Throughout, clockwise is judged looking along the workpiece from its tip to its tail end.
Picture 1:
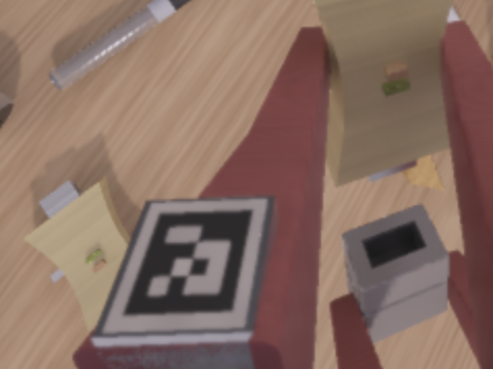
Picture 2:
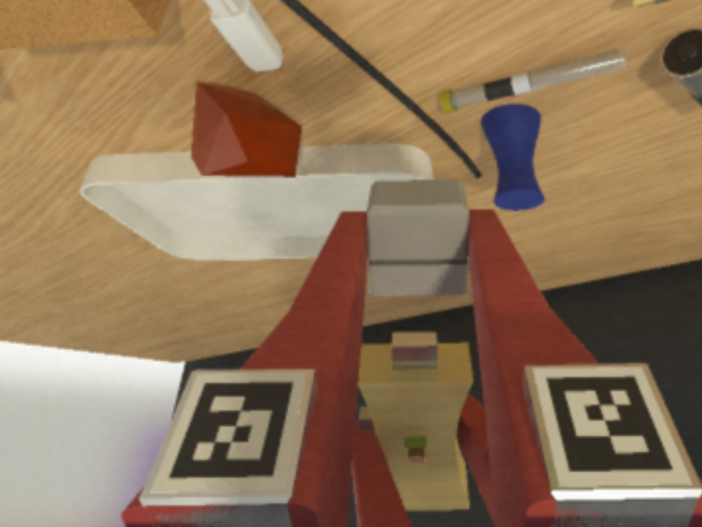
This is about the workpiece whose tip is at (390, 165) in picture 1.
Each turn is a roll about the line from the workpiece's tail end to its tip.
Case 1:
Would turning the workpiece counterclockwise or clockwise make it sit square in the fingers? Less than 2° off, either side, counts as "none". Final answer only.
counterclockwise
